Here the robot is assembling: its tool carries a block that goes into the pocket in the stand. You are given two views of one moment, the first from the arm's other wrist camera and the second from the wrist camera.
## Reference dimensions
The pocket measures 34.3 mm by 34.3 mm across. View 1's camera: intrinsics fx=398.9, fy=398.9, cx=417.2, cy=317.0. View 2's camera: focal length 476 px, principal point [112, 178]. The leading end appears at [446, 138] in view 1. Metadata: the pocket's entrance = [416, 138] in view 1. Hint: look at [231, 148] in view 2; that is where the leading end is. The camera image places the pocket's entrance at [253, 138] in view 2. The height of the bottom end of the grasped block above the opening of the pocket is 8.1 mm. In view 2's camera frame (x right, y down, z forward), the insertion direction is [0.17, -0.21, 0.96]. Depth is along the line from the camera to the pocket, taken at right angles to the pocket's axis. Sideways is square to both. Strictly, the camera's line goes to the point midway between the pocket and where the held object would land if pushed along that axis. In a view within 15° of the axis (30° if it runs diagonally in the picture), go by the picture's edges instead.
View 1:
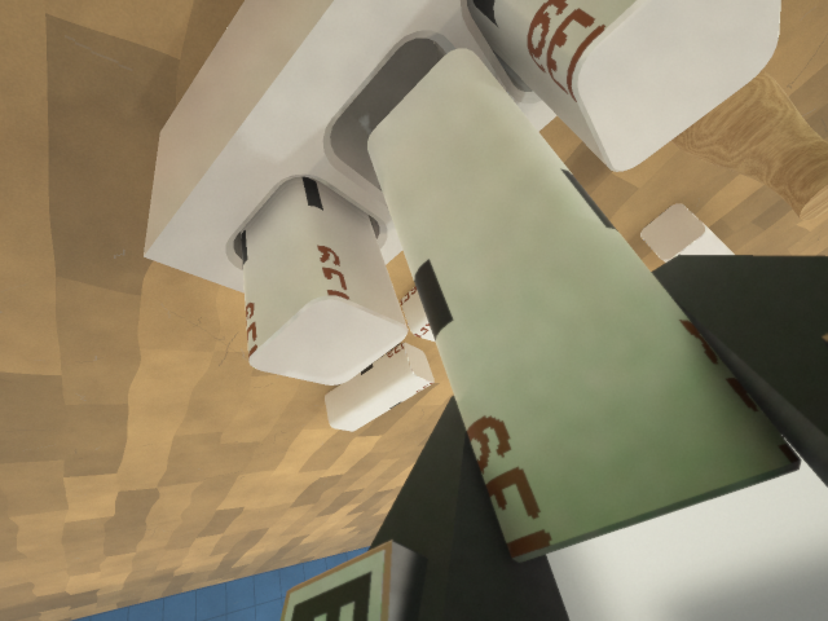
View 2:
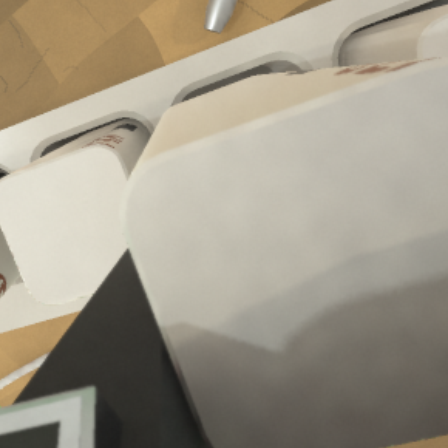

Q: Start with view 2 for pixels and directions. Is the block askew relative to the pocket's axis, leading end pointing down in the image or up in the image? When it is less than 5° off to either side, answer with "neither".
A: neither
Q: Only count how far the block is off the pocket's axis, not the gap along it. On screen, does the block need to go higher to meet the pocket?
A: Yes
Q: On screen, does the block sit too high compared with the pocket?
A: No
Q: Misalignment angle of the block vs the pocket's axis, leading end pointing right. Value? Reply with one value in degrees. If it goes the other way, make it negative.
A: -2
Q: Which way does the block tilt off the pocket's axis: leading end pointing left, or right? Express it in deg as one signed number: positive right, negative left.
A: -2
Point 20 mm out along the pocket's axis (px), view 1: [442, 185]
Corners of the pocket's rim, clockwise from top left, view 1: [425, 24], [503, 131], [410, 215], [318, 146]
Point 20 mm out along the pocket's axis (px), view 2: [263, 149]
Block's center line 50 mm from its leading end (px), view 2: [267, 194]
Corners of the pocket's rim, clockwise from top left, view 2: [169, 99], [299, 50], [339, 177], [211, 217]
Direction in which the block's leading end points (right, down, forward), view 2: [0.14, -0.20, 0.97]
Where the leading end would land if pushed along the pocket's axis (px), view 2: [229, 144]
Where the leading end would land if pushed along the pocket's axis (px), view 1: [436, 121]
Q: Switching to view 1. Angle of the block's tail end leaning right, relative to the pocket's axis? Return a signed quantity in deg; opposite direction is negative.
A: -2
